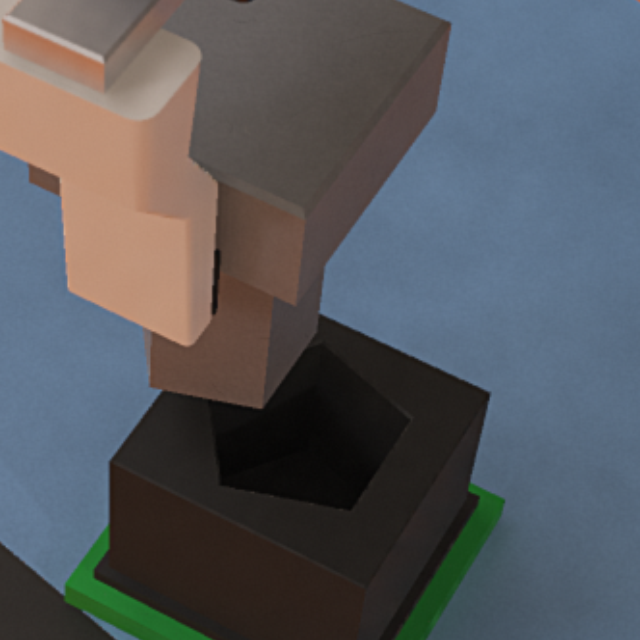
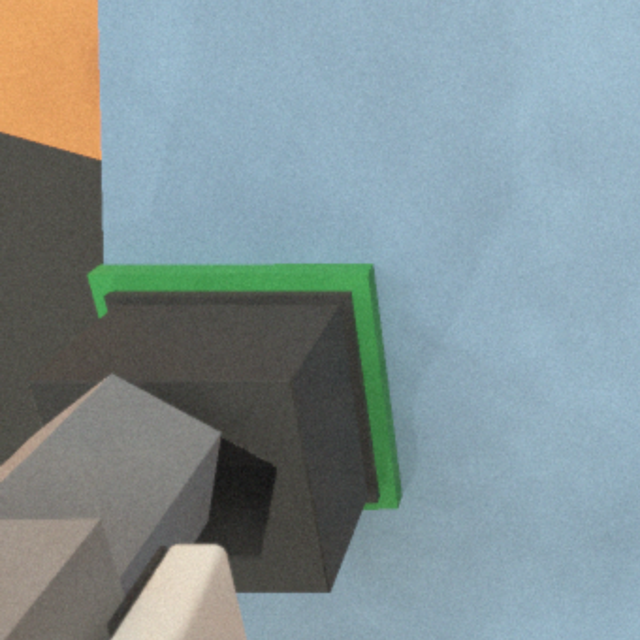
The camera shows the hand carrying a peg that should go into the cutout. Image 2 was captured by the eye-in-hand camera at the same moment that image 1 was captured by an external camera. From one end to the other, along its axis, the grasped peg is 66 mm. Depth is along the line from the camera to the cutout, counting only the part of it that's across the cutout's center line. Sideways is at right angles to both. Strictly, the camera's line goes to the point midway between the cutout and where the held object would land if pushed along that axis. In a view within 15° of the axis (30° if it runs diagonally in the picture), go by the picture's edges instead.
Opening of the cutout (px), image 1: (302, 425)
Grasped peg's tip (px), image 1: (221, 337)
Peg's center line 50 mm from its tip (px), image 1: (237, 131)
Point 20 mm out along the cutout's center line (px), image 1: (311, 353)
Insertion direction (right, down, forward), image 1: [-0.03, 0.58, 0.81]
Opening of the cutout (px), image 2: (187, 494)
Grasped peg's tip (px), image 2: (135, 458)
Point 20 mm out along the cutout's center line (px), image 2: (139, 563)
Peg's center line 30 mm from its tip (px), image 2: (37, 578)
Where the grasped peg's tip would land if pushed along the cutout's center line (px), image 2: (168, 418)
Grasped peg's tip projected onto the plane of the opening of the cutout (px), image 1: (218, 384)
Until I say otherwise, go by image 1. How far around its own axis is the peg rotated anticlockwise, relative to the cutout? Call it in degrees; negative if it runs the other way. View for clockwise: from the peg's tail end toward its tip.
0.0
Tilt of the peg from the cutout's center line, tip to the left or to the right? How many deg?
Left, 0.2 degrees
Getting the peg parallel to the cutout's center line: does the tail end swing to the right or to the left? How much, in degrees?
Left, 0.2 degrees
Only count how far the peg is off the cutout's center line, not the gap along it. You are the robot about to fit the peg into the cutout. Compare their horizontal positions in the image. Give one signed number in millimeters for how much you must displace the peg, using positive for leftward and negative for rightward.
-15.2 mm
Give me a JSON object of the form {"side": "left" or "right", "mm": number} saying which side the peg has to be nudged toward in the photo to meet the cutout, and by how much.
{"side": "right", "mm": 15.2}
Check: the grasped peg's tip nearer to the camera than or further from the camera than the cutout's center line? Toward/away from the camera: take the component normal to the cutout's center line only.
Further
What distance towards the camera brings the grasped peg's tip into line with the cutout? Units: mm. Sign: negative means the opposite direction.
+7.0
